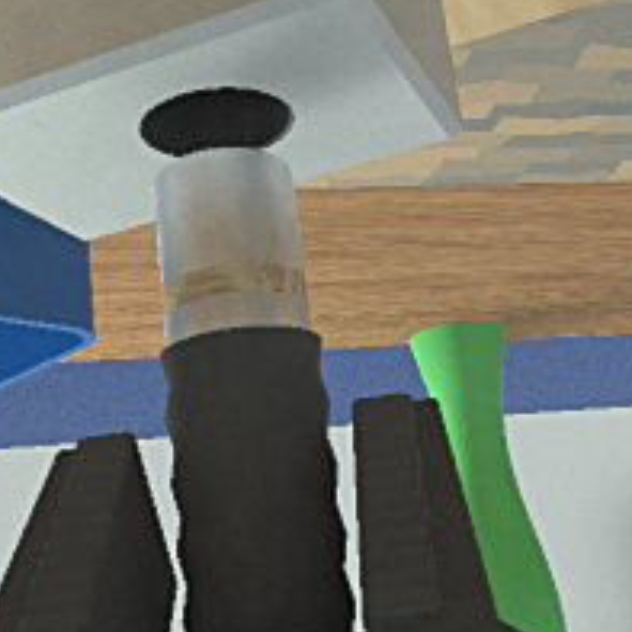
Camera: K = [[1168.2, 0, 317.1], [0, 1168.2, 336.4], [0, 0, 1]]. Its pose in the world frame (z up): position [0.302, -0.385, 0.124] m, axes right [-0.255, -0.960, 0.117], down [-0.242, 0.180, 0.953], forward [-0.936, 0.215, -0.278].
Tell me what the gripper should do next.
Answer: It's lined up and straight, so slide it straight in.

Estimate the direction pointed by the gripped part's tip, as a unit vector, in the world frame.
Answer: [0.00, 0.00, -1.00]

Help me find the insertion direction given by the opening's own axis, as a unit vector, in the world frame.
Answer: [0.00, 0.00, -1.00]

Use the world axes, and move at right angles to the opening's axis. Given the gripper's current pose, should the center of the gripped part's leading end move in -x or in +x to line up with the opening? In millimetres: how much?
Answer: +x, 0.1 mm

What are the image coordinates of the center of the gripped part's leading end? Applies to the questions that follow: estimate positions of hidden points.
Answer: [222, 177]

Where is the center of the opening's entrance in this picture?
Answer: [217, 125]

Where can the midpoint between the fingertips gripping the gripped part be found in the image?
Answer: [261, 496]

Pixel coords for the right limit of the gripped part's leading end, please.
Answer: [288, 171]

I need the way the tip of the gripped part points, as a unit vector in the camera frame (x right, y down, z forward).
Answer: [-0.12, -0.95, 0.28]

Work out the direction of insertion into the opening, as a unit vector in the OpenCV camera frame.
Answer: [-0.12, -0.95, 0.28]

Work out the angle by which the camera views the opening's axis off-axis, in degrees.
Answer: 63°

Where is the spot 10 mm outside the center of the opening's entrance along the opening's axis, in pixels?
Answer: [224, 197]

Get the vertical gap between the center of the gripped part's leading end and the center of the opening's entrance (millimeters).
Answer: 7.2 mm

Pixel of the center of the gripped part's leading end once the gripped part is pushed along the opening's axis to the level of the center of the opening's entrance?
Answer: [217, 126]
